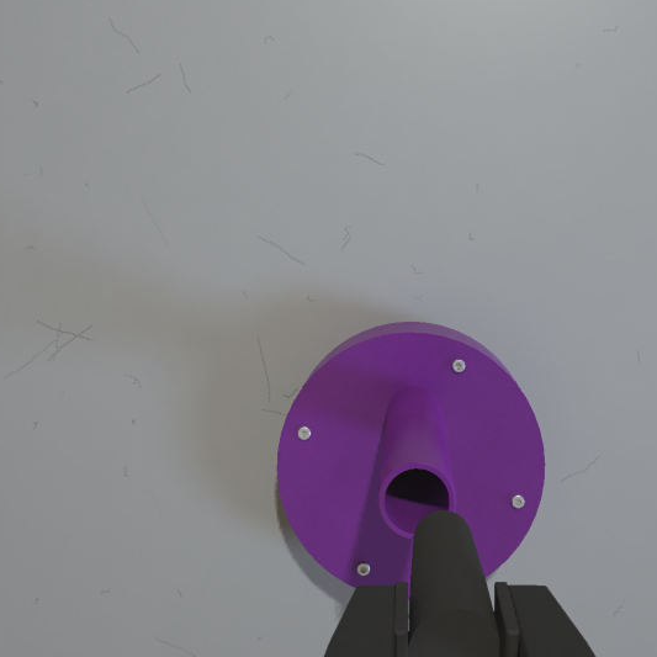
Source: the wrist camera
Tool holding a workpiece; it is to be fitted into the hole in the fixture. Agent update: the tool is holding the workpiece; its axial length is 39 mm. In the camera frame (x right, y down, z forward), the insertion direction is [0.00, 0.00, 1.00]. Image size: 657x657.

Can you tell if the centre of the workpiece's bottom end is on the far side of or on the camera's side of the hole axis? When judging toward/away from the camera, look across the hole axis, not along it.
far side
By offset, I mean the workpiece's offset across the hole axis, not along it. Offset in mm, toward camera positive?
-4.5 mm
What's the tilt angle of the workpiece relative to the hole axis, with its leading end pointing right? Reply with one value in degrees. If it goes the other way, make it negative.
0.0
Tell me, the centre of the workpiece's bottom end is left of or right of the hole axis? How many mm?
5.4 mm right
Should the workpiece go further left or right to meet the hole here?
left
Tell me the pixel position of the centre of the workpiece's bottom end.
(443, 539)
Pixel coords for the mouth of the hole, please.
(416, 501)
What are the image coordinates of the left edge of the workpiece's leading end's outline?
(413, 541)
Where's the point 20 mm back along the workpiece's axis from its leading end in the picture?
(448, 591)
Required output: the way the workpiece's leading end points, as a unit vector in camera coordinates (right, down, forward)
[0.00, 0.00, 1.00]
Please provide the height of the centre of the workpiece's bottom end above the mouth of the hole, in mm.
10.3
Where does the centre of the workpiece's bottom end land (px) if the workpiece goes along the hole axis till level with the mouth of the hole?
(440, 518)
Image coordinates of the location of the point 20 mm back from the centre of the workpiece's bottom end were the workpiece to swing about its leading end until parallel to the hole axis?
(448, 591)
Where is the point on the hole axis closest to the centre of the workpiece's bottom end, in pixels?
(417, 521)
